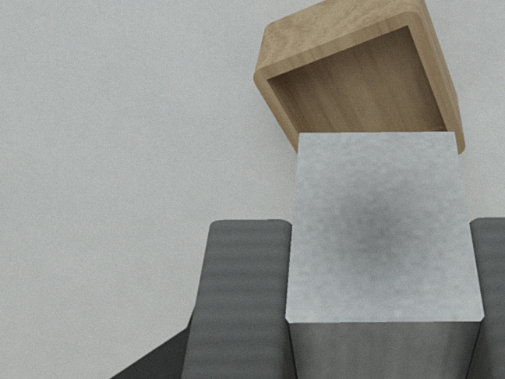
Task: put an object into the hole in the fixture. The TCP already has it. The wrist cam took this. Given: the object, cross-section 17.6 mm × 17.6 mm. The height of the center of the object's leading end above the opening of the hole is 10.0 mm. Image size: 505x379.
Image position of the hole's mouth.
[363, 114]
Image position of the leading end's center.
[375, 186]
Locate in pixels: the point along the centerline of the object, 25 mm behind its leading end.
[381, 361]
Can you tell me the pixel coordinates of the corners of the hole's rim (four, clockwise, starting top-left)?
[266, 79], [407, 25], [453, 146], [328, 186]
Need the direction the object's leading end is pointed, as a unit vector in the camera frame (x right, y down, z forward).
[0.00, -0.78, 0.62]
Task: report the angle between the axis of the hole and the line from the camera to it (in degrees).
34°
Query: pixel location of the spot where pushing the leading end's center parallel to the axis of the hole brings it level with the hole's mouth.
[374, 138]
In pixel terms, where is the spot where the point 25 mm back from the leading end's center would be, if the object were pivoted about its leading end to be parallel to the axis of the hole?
[376, 352]
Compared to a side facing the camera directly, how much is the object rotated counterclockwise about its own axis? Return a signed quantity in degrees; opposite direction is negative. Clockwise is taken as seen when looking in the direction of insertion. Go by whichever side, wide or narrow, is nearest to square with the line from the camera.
-3
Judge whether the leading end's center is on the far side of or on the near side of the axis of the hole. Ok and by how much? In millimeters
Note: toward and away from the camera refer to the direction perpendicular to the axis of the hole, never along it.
Far side, 3.8 mm
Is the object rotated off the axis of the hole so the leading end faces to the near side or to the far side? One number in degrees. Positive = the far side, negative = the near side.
-4
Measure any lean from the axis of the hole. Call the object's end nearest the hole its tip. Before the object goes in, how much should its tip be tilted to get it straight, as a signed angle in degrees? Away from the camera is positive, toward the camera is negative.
+4°
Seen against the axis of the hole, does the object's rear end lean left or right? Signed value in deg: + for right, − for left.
1
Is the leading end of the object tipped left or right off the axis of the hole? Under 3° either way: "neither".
neither
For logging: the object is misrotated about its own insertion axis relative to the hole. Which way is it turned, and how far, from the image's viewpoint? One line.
clockwise 22 degrees
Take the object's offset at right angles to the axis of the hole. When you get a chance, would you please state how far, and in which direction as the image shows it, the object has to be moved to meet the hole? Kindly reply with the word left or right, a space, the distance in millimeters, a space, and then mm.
left 1.5 mm
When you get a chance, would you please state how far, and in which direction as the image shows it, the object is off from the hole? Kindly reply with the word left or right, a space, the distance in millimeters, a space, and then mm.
right 1.5 mm
